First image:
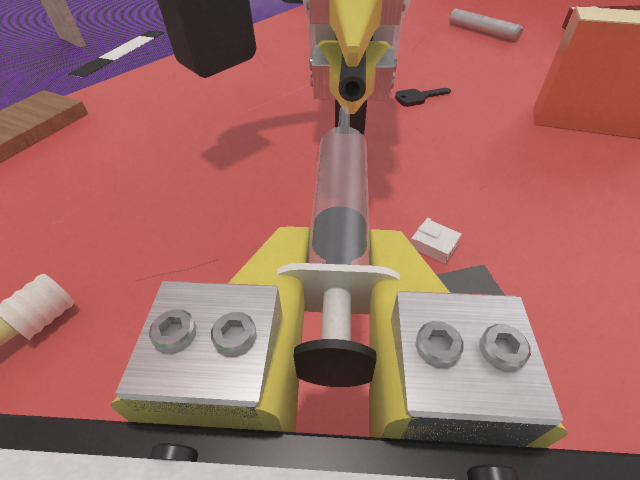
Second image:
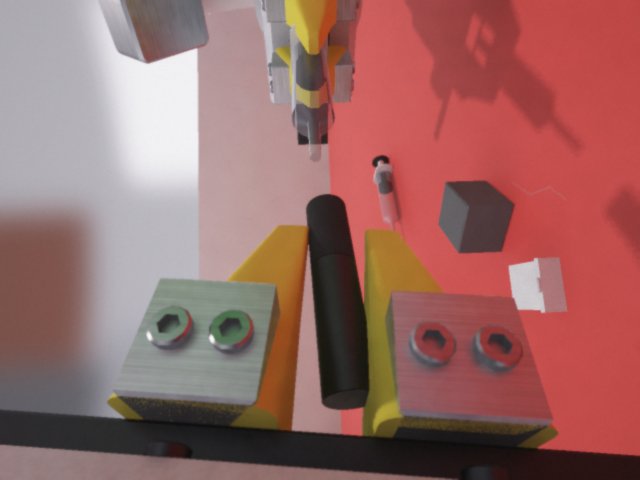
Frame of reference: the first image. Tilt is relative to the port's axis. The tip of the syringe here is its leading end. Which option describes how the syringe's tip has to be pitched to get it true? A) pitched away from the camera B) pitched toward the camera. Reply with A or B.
A
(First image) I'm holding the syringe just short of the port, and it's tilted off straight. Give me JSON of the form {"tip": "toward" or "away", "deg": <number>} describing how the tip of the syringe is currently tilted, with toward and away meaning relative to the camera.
{"tip": "toward", "deg": 2}
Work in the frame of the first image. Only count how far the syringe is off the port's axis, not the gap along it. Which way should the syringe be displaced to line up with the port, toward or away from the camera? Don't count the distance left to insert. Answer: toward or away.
away
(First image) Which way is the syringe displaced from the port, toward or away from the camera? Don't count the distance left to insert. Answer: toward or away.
toward
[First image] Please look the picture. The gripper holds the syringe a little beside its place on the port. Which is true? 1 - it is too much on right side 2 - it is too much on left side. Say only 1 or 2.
2
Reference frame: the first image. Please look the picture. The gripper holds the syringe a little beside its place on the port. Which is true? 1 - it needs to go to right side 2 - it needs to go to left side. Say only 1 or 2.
1
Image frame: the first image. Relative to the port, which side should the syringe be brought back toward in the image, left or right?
Right
